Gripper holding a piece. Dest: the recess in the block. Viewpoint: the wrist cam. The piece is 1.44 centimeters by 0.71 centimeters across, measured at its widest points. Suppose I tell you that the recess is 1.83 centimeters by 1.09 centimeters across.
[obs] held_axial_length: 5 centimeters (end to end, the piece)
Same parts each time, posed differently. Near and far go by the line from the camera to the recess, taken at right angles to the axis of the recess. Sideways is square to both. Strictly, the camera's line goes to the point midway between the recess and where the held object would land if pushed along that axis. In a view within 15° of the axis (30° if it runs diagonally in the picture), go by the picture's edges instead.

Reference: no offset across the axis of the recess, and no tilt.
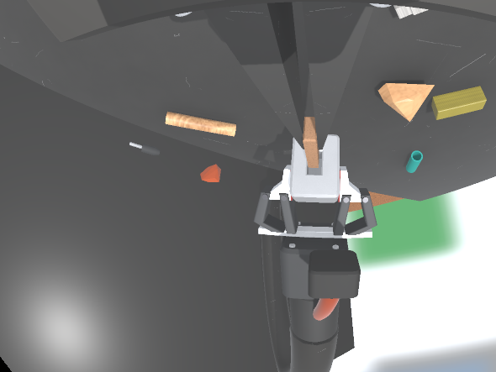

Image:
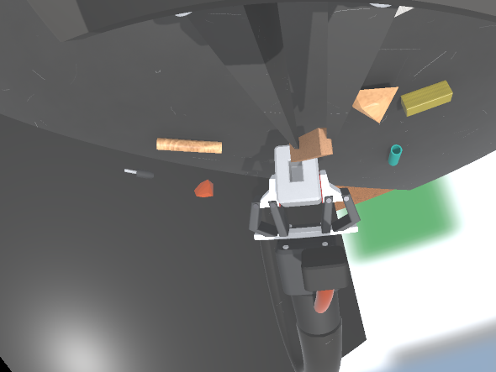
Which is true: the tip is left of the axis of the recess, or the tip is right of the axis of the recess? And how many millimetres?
Right, 4 mm

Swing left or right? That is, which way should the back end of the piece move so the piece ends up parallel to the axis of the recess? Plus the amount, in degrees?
Left, 20.4°

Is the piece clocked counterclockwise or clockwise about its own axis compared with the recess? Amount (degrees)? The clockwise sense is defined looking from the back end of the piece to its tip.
Counterclockwise, 4.0°

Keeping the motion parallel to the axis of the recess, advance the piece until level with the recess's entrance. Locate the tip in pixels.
[298, 164]

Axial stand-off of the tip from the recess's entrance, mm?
Hard to tell from this far: roughly 16 to 38 mm. A closer look would settle it.

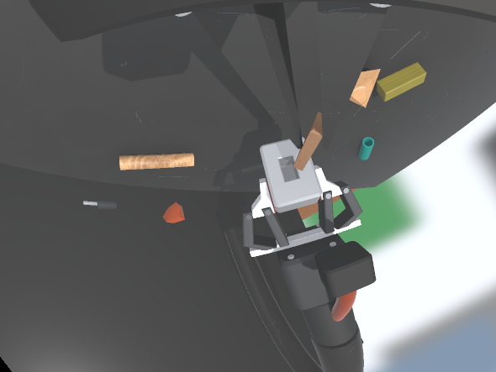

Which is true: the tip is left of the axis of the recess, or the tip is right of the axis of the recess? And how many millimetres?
Right, 8 mm

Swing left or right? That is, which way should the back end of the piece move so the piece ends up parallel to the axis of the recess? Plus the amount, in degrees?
Left, 9.1°

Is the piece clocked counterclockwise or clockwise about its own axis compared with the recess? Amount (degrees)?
Clockwise, 36.9°

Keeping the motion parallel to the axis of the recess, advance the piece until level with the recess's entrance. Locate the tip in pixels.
[300, 165]

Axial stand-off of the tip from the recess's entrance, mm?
10 mm

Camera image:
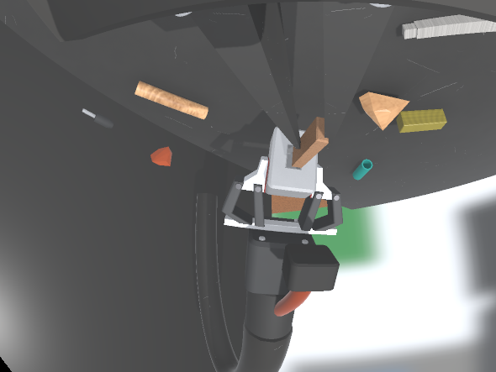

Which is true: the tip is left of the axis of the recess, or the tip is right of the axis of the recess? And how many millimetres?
0 mm

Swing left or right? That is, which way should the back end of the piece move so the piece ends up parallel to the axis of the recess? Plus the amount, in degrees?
Left, 4.0°

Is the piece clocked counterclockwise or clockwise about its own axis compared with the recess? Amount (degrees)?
Counterclockwise, 0.5°

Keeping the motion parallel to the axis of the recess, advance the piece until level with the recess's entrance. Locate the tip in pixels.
[293, 162]

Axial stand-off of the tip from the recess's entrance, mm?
11 mm

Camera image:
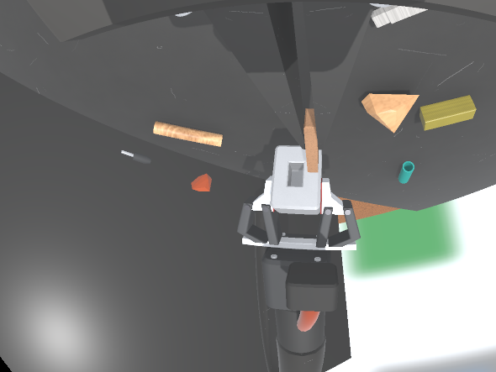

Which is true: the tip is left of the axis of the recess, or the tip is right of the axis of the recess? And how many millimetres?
Right, 14 mm

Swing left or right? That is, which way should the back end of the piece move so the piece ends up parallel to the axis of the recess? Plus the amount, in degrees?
Left, 3.4°

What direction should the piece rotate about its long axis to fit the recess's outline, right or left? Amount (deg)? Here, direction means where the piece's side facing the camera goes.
0.0°

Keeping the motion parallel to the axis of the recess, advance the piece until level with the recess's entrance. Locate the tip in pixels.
[313, 169]

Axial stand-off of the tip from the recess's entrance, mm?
11 mm

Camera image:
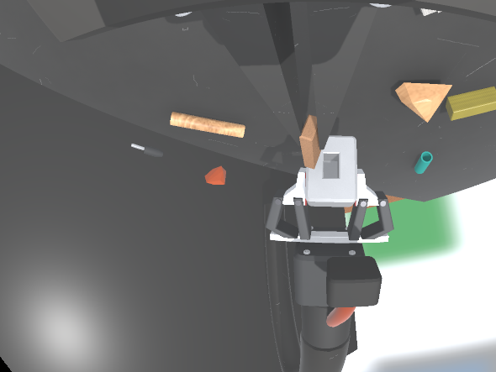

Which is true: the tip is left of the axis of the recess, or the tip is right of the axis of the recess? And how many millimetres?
Left, 13 mm

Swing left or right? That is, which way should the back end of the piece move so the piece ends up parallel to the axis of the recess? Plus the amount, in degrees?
Left, 0.9°

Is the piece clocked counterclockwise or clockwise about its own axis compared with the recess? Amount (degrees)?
Clockwise, 17.1°

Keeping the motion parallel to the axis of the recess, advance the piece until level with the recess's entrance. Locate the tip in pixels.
[313, 159]

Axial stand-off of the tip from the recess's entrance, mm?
2 mm

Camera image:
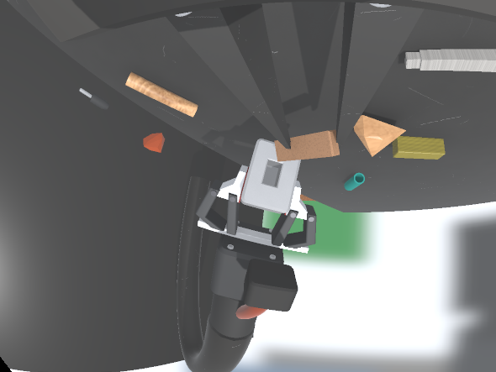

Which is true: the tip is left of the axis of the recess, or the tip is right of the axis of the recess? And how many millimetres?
Right, 2 mm

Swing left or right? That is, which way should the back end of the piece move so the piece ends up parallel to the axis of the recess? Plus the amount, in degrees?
Left, 29.1°

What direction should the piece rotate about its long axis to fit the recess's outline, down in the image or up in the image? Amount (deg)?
Up, 29.4°

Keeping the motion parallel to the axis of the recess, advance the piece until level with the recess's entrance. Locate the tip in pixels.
[276, 155]

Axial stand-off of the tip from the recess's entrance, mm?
Hard to tell when looking along the axis: roughly 0 to 19 mm. A look from the side would help.

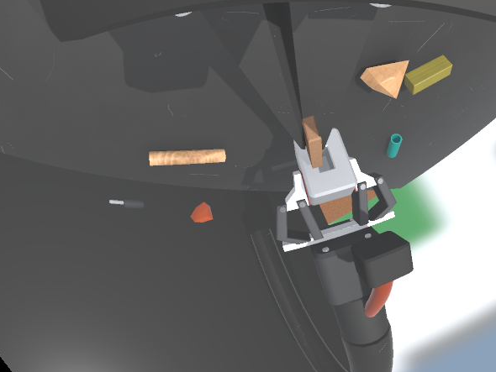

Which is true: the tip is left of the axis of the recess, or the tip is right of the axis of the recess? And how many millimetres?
Left, 7 mm

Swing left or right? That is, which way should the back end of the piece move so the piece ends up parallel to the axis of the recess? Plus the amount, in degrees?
Right, 2.6°

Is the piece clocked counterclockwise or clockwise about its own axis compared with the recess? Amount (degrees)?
Counterclockwise, 0.7°

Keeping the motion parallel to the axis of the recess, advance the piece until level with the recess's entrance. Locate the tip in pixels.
[314, 161]

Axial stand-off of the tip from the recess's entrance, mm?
6 mm
